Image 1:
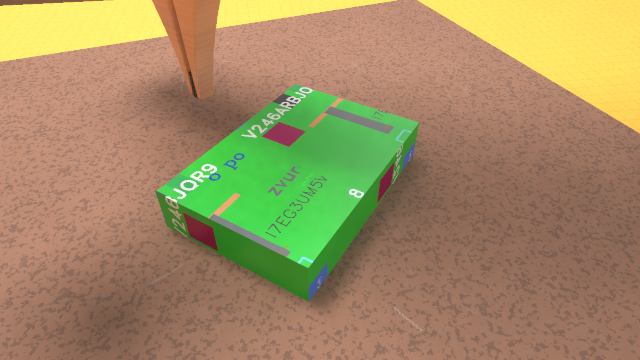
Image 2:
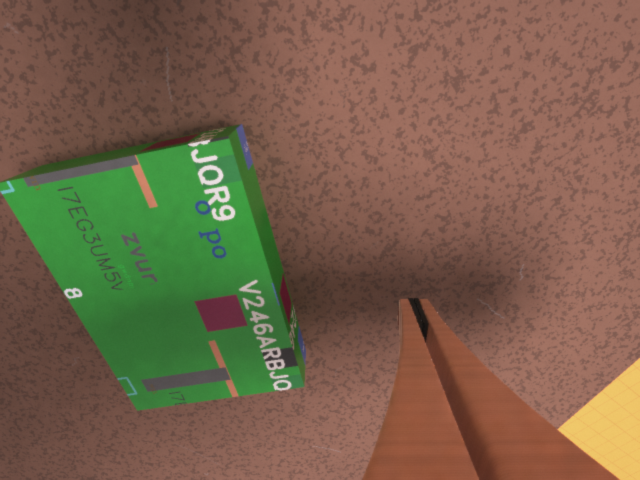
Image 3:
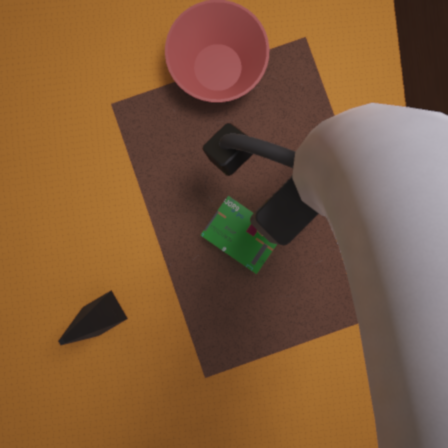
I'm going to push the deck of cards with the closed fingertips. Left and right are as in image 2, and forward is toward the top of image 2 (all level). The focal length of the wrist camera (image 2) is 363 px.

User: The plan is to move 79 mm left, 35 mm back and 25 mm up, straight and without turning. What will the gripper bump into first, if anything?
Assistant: Nothing
